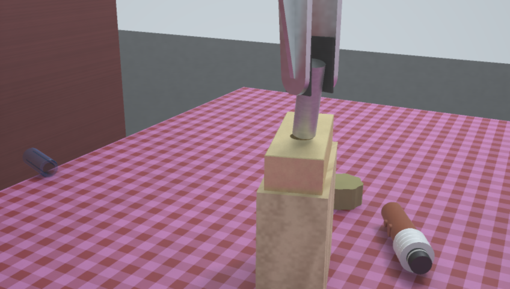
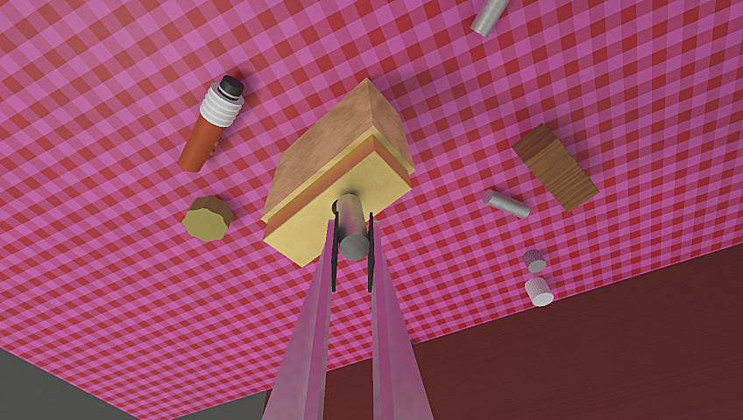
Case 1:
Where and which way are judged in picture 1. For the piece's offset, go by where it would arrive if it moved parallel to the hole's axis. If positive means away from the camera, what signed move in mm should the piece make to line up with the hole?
+5 mm
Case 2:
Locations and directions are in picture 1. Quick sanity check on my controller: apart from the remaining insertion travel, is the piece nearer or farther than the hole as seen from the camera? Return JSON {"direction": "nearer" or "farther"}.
{"direction": "nearer"}
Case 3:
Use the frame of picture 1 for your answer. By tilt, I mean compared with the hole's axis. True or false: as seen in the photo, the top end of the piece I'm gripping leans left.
False
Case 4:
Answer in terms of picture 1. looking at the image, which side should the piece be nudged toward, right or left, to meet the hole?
left
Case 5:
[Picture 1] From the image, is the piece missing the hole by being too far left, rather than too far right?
No
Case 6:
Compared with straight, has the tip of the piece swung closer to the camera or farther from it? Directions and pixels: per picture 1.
farther
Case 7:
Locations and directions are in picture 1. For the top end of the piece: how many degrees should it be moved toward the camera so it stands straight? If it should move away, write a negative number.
-10°
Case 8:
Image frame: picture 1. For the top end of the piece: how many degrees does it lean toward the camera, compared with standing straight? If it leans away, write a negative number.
+10°
